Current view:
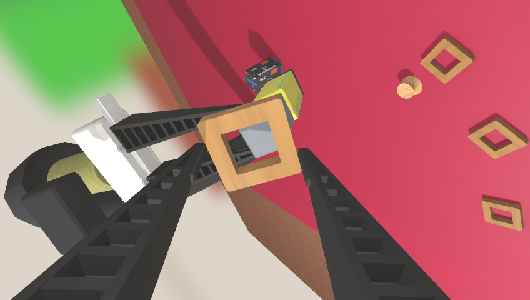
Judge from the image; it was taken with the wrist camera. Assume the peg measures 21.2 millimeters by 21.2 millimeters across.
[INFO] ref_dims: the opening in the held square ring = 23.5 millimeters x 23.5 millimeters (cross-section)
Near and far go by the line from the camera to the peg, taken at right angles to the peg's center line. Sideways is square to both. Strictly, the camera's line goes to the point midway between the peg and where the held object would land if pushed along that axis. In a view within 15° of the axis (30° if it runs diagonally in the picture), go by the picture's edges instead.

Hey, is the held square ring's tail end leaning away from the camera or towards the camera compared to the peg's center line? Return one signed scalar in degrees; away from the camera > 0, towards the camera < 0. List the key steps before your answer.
Leading end at [252, 142]
10 mm back along its center line: [251, 151]
If it were straight, that would be at [247, 152]
The difference has a component of 2.3 px towards the camera
At about 1.75 px/mm, that's 2.3 / 1.75 = 1.3 mm
Its tail end leans asin(1.3 / 10) = 7° that way, so its leading end points away from the camera
So: -7
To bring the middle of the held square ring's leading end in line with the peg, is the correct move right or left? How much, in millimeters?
4.0 mm right
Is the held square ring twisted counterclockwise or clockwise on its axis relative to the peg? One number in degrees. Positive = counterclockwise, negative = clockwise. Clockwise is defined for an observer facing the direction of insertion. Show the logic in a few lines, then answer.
Across its leading end, its midline runs from [215, 153] to [290, 131]
Matched to the peg, that would run from [218, 158] to [288, 124]
So it's rolled about 11° clockwise
So: -11
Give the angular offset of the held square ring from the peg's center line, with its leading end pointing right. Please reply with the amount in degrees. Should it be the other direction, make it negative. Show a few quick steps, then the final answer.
Leading end at [252, 142]
10 mm back along its center line: [251, 151]
If it were straight, that would be at [247, 152]
The difference has a component of 3.7 px right
At about 2.09 px/mm, that's 3.7 / 2.09 = 1.8 mm
Its tail end leans asin(1.8 / 10) = 10° that way, so its leading end points left
So: -10
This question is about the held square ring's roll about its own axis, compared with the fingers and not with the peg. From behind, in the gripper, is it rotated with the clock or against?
against
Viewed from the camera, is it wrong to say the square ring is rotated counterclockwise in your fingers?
No
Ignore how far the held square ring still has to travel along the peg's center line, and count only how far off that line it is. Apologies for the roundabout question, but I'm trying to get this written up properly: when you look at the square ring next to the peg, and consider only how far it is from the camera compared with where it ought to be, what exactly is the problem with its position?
It's too close to the camera
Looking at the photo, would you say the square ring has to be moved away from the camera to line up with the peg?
Yes
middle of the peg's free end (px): [261, 139]
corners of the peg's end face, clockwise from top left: [241, 132], [268, 121], [281, 146], [256, 156]
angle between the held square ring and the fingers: 0°
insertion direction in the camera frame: [0.19, -0.47, 0.86]
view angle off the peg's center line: 30°
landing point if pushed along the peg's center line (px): [258, 130]
